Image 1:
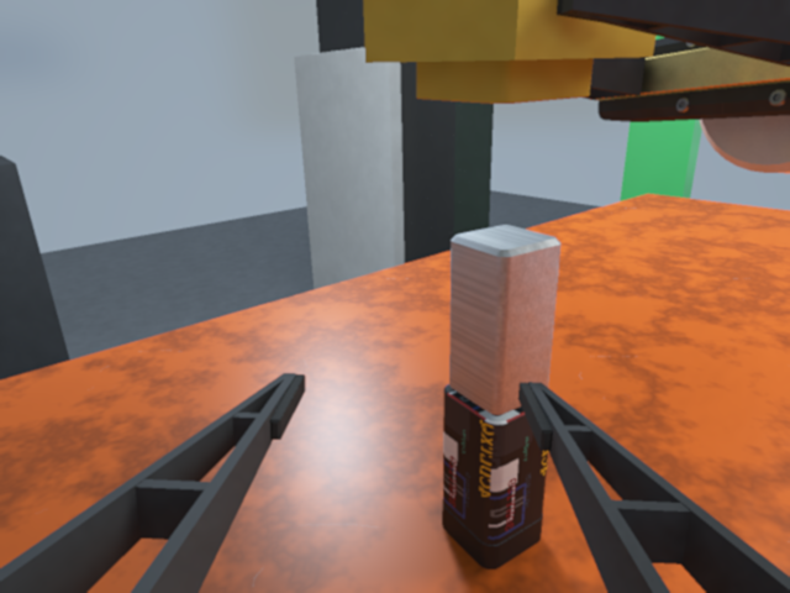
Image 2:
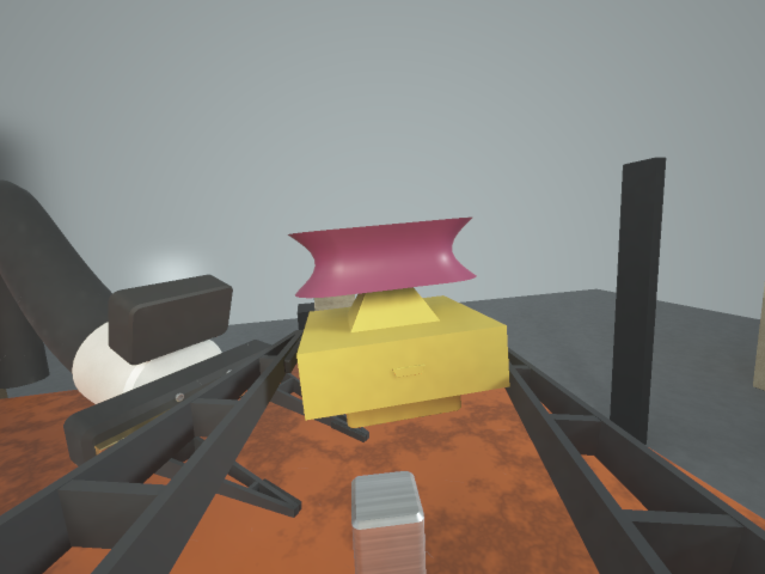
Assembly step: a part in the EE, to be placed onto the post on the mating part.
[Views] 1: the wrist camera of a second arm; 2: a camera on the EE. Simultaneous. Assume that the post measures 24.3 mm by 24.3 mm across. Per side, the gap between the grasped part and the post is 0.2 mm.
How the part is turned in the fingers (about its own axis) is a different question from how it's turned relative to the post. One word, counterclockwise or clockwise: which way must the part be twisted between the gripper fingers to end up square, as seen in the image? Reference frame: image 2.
clockwise
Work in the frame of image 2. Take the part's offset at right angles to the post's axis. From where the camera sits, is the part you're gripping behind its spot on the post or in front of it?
In front
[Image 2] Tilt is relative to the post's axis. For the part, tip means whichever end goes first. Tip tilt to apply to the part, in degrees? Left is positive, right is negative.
+3°
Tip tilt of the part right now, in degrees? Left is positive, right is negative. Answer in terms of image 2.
-3°
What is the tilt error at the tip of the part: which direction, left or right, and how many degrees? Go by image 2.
Right, 3°
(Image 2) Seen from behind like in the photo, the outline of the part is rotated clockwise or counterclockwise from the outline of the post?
counterclockwise
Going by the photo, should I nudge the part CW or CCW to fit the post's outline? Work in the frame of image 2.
Nudge it 3° CW.
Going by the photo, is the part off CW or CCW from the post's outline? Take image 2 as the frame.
It's off 3° CCW.
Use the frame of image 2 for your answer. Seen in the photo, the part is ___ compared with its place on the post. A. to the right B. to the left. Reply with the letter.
A
